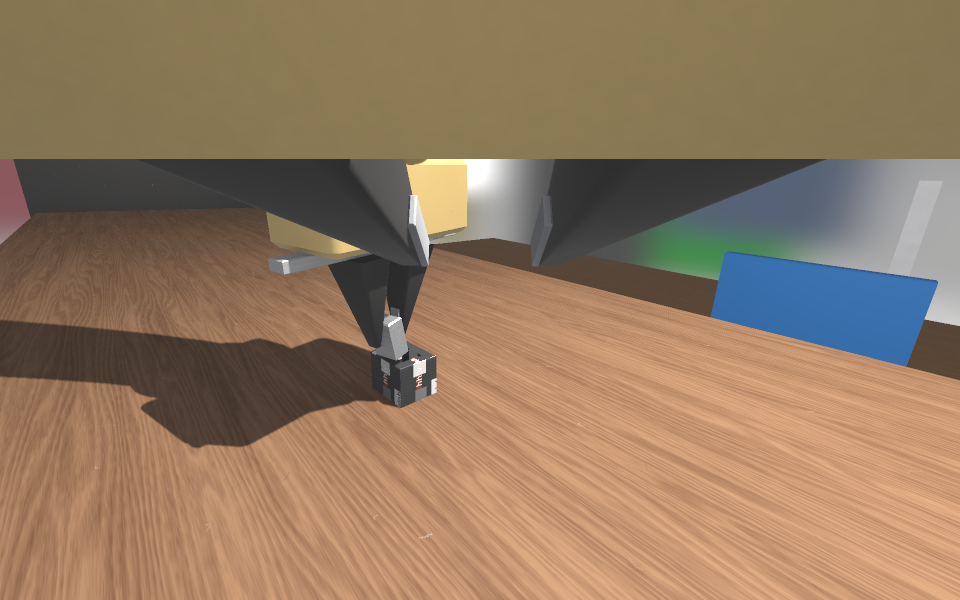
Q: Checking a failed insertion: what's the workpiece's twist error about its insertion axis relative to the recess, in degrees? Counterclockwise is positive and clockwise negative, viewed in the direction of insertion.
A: 12°
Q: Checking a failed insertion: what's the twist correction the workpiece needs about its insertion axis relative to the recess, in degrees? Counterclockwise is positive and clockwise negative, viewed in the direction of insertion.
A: -12°
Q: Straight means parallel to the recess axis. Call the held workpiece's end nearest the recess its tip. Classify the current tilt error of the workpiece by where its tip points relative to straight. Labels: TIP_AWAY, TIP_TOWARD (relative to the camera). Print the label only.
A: TIP_AWAY
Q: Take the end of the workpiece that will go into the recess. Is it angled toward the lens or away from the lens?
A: Away from the lens
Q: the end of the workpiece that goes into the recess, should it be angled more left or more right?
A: left
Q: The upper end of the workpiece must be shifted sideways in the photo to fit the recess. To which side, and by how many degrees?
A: Right, 9°
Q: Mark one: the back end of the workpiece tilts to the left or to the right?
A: left
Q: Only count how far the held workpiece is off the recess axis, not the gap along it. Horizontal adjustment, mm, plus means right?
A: 6 mm
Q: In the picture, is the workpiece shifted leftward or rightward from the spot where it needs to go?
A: It's shifted leftward.
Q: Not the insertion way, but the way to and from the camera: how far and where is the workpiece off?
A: 9 mm too close to the camera
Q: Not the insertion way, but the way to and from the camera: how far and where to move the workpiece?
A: 9 mm farther from the camera
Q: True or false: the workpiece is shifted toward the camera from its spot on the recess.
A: True
